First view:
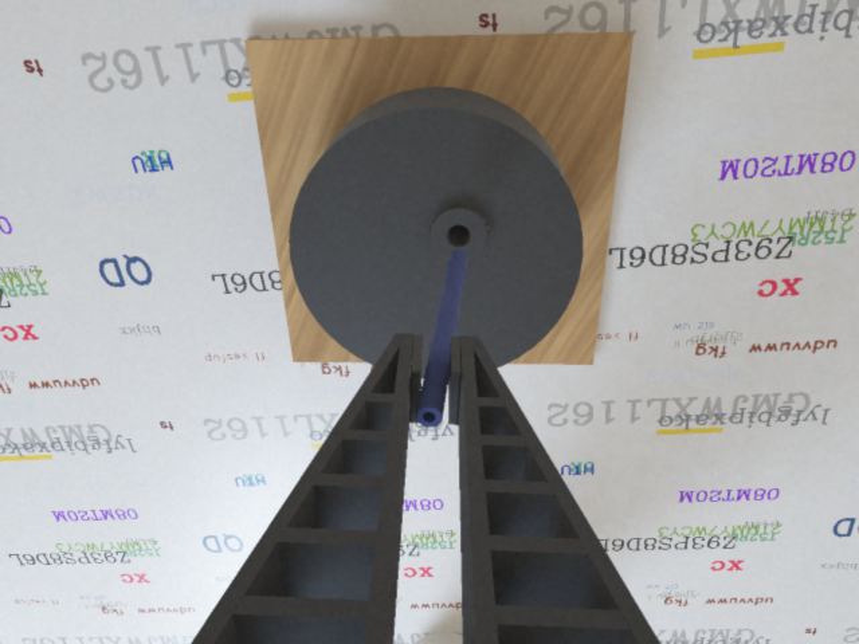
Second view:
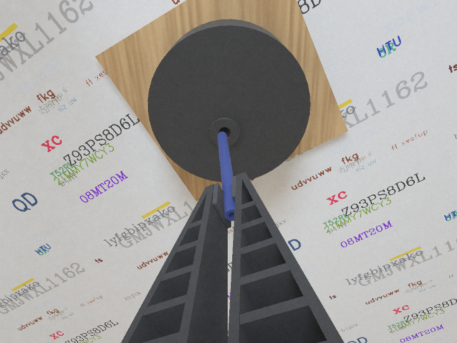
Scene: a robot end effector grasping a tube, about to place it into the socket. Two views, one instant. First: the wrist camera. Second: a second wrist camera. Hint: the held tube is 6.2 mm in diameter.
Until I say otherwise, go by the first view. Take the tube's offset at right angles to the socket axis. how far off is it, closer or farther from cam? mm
farther, 3.2 mm

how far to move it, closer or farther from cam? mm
closer, 3.2 mm

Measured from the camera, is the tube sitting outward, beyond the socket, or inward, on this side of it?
Outward

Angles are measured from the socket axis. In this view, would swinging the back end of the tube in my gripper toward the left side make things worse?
Yes
